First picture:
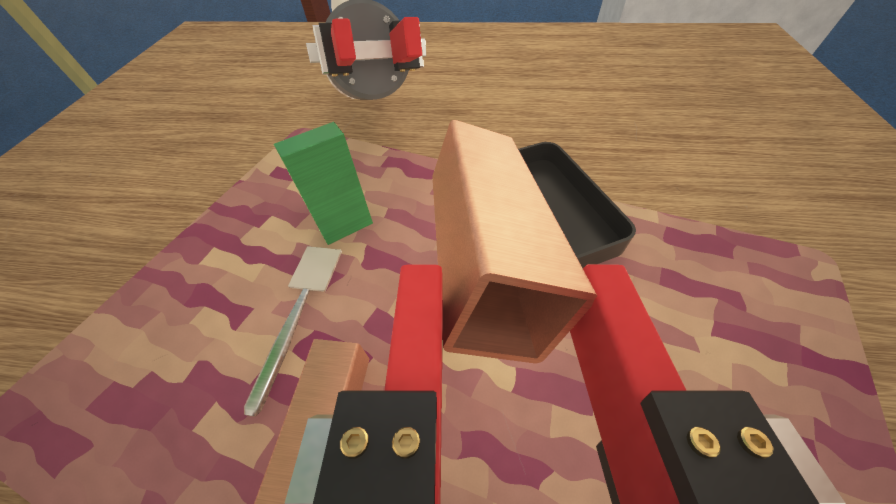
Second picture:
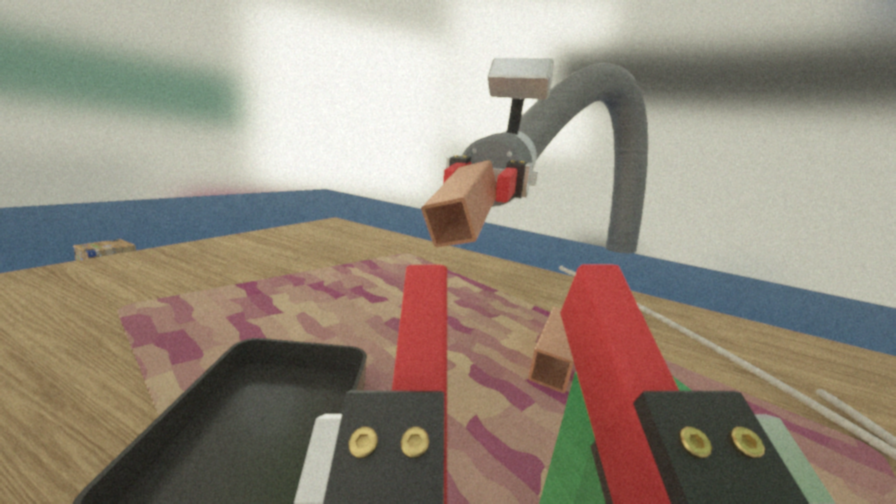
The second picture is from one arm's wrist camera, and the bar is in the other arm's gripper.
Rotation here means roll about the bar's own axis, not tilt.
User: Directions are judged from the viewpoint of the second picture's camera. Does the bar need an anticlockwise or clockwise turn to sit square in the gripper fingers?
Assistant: clockwise

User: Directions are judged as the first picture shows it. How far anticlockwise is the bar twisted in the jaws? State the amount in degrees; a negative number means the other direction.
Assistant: -18.2

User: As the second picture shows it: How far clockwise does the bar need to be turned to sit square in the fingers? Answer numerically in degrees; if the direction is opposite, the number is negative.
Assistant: 18.2
